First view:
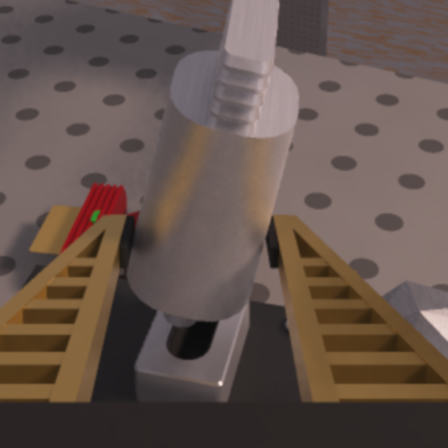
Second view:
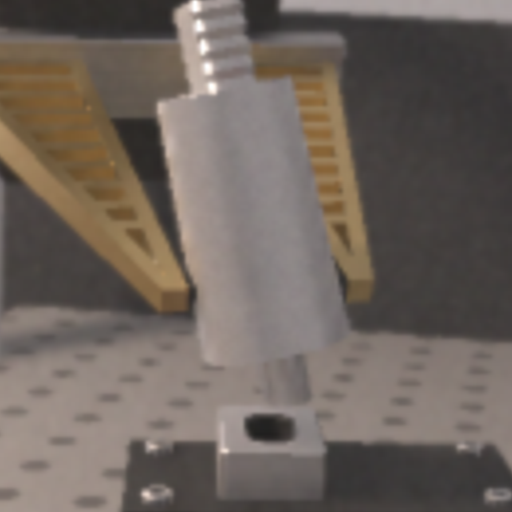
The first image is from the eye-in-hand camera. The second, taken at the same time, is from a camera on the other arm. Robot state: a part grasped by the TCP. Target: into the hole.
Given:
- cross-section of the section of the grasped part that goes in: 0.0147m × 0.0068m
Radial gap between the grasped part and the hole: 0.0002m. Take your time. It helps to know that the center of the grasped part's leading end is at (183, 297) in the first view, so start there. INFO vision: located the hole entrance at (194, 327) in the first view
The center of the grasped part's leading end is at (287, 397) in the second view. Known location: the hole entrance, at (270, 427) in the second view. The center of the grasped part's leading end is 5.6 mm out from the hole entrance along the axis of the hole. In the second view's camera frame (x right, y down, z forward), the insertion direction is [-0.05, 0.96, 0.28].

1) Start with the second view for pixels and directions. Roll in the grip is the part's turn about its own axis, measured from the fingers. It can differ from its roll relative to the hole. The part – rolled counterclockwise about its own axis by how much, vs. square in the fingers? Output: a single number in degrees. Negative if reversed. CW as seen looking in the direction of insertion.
-7
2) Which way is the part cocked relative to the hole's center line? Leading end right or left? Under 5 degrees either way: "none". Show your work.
Leading end at (287, 397)
50 mm back along its center line: (223, 89)
If it were straight, that would be at (297, 84)
The difference has a component of 74.9 px left
At about 6.53 px/mm, that's 74.9 / 6.53 = 11.5 mm
Its upper end leans asin(11.5 / 50) = 13° that way, so its leading end points right
So: Right
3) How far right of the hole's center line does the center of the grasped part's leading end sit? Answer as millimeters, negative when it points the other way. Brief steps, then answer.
Leading end at (287, 397), hole at (270, 427)
Gap along the axis ≈ 5.6 mm
Pushed straight in, it lands at (286, 430)
Its miss has a component of 15.7 px right
Scale that way ≈ 6.09 px/mm
Offset = 15.7 / 6.09 = 2.6 mm
So: 2.6
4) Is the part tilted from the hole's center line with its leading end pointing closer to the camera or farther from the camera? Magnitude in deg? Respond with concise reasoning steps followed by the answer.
If it were straight, the part would be seen about 74° from end-on
It's seen about 77° from end-on
Its upper end leans 77 - 74 = 3° farther from the camera, so its leading end points closer to the camera
So: 3 degrees closer
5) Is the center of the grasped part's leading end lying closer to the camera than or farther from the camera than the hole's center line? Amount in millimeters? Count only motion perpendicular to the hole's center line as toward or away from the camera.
1.4 mm closer
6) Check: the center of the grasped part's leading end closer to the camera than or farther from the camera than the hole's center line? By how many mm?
1.4 mm closer
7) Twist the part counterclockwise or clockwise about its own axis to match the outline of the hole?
Clockwise
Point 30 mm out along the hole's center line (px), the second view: (276, 247)
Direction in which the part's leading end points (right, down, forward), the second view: [0.18, 0.95, 0.24]
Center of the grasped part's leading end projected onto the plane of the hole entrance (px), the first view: (184, 319)
